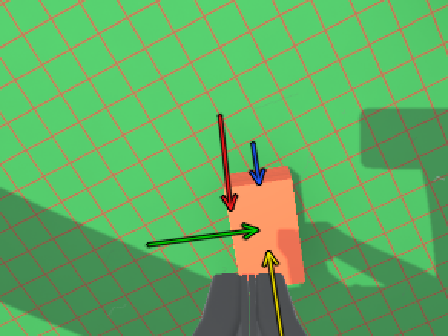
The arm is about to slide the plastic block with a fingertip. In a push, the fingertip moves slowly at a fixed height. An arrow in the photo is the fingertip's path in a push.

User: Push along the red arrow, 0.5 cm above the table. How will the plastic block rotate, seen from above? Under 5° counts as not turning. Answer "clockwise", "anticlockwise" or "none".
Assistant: anticlockwise

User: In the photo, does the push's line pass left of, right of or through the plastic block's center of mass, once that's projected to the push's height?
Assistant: Left of it

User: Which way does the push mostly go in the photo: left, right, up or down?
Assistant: down

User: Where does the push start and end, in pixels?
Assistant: From [220, 115] to [230, 208]
